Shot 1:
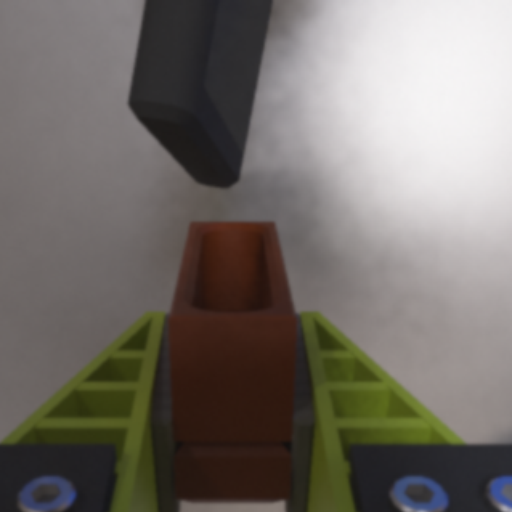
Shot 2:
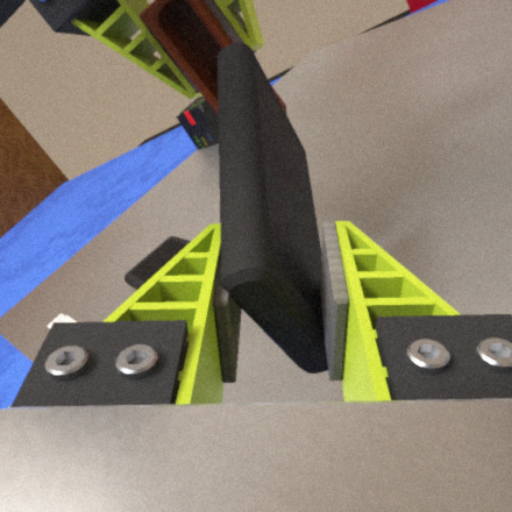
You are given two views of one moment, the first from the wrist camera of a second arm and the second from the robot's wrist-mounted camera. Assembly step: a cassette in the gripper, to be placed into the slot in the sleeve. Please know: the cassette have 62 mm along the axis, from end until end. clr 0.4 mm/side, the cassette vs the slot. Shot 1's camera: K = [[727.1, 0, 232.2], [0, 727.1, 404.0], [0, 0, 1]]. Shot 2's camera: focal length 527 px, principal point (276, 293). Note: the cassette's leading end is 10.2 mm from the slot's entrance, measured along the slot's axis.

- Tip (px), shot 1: (190, 158)
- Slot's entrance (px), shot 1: (232, 258)
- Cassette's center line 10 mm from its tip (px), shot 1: (203, 82)
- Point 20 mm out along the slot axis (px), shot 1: (232, 85)
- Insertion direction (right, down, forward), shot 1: [0.00, 0.89, 0.46]
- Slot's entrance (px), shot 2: (216, 72)
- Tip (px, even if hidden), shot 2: (265, 108)
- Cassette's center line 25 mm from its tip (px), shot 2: (272, 181)
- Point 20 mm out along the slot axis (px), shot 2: (208, 87)
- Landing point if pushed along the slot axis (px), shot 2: (265, 99)
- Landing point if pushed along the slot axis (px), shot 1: (192, 234)
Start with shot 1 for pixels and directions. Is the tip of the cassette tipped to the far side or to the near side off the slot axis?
Near side
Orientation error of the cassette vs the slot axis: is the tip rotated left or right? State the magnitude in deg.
11 degrees left
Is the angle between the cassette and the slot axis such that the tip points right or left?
Left
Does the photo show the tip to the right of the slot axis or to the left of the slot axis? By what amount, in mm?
5.3 mm left
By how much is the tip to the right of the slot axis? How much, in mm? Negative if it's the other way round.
-5.3
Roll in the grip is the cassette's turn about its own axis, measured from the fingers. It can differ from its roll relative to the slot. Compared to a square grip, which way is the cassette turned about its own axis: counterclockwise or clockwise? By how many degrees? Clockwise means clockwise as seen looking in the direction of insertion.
23 degrees counterclockwise
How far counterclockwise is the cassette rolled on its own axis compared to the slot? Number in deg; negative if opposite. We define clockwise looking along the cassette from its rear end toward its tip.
-12
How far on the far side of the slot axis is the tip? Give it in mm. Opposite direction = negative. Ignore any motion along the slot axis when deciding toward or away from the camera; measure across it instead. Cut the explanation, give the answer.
12.5
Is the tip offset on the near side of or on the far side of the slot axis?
Far side
